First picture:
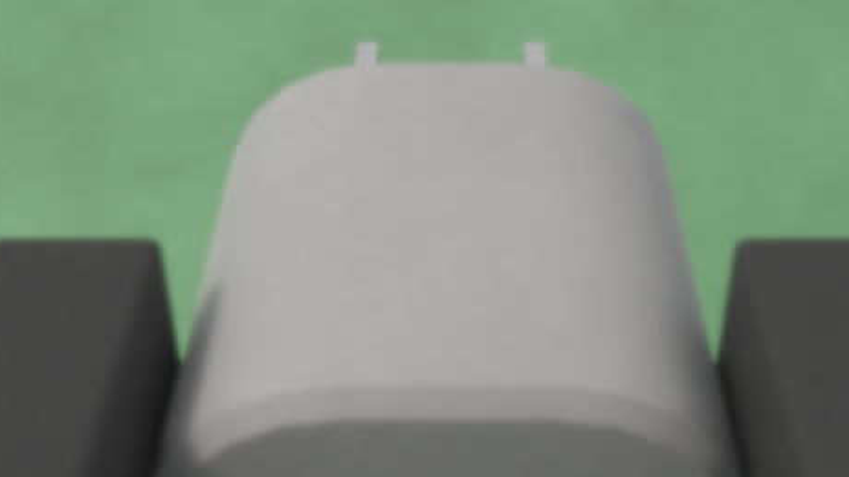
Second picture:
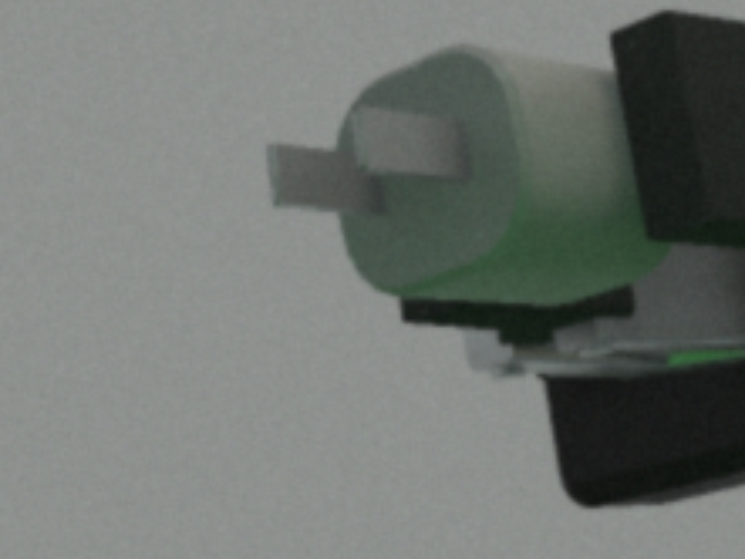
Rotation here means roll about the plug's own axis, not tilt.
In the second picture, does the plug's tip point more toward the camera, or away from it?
Toward
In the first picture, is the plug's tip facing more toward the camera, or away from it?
Away
